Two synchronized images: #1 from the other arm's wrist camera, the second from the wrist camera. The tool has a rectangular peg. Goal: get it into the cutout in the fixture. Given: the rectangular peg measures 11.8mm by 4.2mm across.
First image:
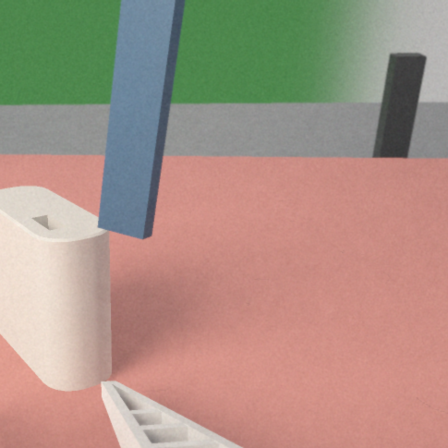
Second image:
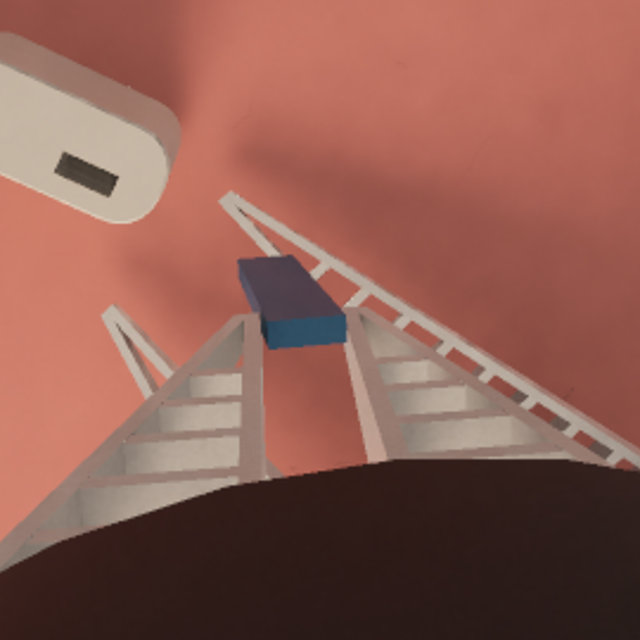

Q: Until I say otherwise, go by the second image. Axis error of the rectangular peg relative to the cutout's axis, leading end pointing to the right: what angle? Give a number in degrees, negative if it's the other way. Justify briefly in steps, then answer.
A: Leading end at [265, 266]
50 mm back along its center line: [290, 305]
If it were straight, that would be at [271, 342]
The difference has a component of 20.1 px to the right
At about 5.94 px/mm, that's 20.1 / 5.94 = 3.4 mm
Its rear end leans asin(3.4 / 50) = 4° that way, so its leading end points to the left
Final answer: -4
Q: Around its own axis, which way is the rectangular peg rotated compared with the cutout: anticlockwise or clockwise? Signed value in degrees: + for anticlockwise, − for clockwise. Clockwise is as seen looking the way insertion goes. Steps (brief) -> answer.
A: Across its leading end, its midline runs from [237, 268] to [293, 264]
Matched to the cutout, that would run from [240, 255] to [290, 277]
So it's rolled about 29° anticlockwise
Final answer: 29
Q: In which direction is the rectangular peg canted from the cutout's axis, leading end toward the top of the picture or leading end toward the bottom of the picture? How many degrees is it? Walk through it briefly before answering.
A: Leading end at [265, 266]
50 mm back along its center line: [290, 305]
If it were straight, that would be at [271, 342]
The difference has a component of 35.3 px toward the top of the picture
At about 5.69 px/mm, that's 35.3 / 5.69 = 6.2 mm
Its rear end leans asin(6.2 / 50) = 7° that way, so its leading end points toward the bottom of the picture
Final answer: down, 7°
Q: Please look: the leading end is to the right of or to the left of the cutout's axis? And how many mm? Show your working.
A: Leading end at [265, 266], cutout at [86, 174]
Gap along the axis ≈ 9.6 mm
Pushed straight in, it lands at [264, 255]
Its miss has a component of 175.2 px to the right
Scale that way ≈ 4.66 px/mm
Offset = 175.2 / 4.66 = 37.6 mm
Final answer: right, 37.6 mm
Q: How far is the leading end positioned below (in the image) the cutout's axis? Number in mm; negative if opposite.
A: 18.7
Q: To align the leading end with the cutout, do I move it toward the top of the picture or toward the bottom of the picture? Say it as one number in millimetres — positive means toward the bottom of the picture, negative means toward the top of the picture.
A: -18.7
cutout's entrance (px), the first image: [48, 222]
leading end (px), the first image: [124, 231]
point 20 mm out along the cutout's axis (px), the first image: [44, 150]
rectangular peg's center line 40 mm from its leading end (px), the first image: [148, 37]
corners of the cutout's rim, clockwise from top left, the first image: [31, 218], [47, 214], [66, 226], [49, 230]
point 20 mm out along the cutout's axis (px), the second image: [72, 192]
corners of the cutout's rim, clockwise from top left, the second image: [63, 151], [119, 176], [109, 198], [53, 172]
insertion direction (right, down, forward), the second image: [-0.11, -0.21, 0.97]
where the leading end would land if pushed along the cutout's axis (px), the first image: [124, 271]
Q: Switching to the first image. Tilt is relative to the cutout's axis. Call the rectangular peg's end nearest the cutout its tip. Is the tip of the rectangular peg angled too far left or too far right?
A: Too far left
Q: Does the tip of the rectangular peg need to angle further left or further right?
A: Further right
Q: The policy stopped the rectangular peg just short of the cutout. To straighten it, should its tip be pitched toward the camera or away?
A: Its tip should be pitched away from the camera.
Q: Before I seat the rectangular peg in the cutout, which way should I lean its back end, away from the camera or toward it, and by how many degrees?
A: Toward the camera, by 3 degrees.
